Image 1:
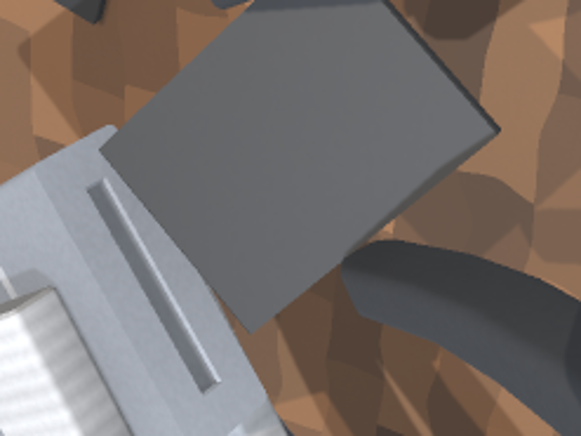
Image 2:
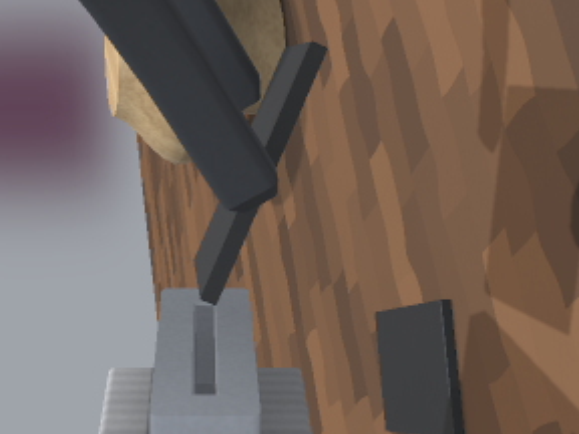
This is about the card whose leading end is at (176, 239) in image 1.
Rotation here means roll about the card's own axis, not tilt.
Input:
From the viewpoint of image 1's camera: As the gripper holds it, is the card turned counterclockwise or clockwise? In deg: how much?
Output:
6 degrees clockwise
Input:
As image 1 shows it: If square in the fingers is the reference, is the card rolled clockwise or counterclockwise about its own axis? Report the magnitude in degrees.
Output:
6 degrees clockwise
